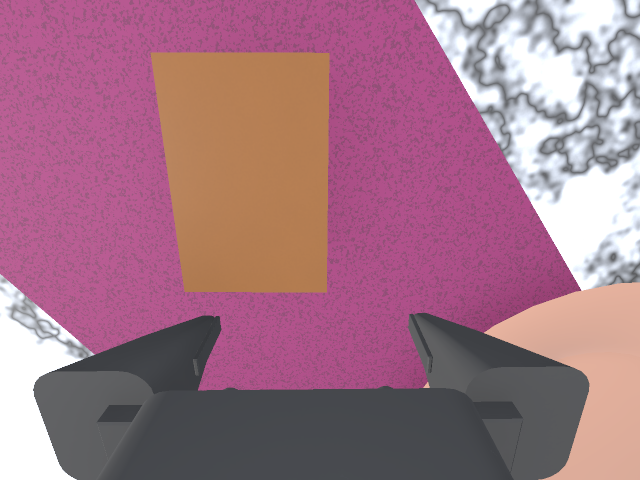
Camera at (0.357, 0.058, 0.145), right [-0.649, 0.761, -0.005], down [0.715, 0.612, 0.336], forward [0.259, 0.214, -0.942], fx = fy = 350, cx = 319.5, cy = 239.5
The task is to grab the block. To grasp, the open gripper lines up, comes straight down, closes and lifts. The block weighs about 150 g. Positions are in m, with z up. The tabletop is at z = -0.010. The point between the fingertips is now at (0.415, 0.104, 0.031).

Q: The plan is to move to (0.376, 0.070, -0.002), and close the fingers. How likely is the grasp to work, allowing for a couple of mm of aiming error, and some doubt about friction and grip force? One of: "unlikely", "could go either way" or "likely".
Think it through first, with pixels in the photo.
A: Open fingertips: (229, 173) and (399, 170)
Their height above the table: 0.008 m
Way in: a finger hits the block at (202, 199).
Answer: unlikely
